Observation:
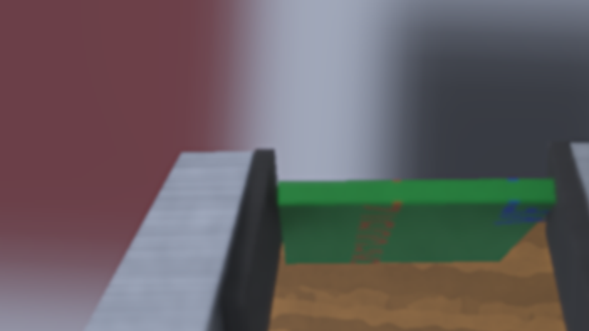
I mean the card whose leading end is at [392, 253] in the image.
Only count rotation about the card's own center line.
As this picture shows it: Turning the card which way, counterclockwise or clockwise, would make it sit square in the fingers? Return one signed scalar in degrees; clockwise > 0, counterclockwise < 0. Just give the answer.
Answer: 0
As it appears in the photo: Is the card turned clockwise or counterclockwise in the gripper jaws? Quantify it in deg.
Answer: 0 degrees
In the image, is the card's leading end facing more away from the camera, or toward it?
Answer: Away
